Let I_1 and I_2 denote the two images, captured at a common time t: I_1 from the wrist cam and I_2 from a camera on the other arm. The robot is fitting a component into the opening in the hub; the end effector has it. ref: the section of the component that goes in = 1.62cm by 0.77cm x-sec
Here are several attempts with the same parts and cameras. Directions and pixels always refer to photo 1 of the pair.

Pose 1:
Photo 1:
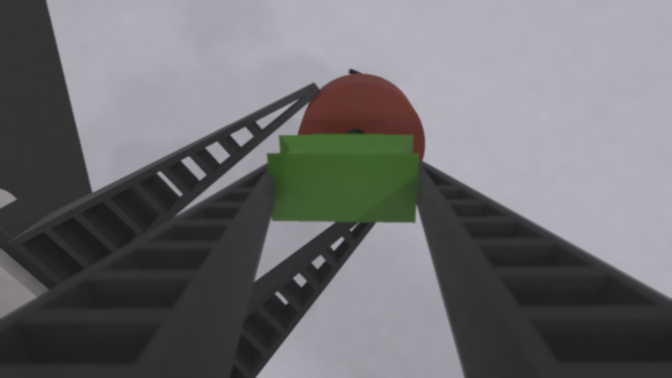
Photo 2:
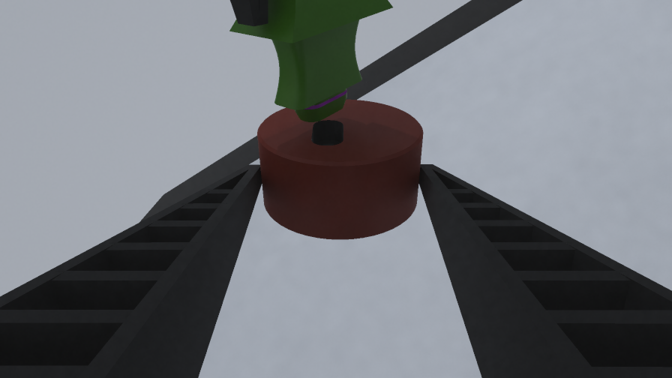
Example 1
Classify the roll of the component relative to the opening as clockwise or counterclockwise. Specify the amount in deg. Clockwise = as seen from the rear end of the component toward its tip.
Clockwise, 37°
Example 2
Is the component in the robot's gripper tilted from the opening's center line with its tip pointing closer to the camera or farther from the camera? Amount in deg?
0°
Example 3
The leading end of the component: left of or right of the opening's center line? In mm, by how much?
Right, 1.2 mm
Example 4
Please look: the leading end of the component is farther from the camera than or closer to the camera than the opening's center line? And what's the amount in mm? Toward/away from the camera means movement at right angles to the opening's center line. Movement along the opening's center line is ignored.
Closer, 2.9 mm
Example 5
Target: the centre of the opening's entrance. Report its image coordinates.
[345, 148]
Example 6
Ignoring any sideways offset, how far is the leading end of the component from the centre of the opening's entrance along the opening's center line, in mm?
4.5 mm

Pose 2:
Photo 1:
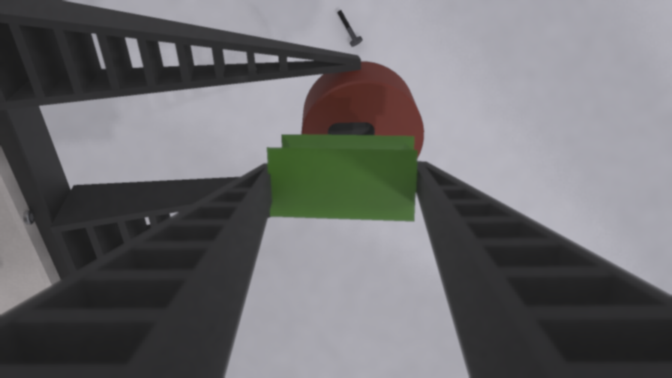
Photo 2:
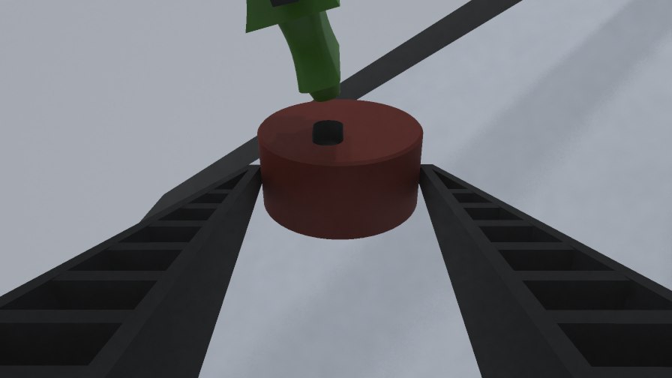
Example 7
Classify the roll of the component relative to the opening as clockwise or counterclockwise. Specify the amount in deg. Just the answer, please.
0°
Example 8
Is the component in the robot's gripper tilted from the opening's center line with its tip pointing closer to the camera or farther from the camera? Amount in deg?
Farther, 16°
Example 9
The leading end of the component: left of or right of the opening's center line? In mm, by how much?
0.0 mm
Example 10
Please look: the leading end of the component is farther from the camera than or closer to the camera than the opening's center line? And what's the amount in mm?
0.0 mm
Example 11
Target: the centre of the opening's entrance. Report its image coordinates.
[351, 132]
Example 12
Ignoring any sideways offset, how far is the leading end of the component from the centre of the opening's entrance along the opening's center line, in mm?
11.7 mm
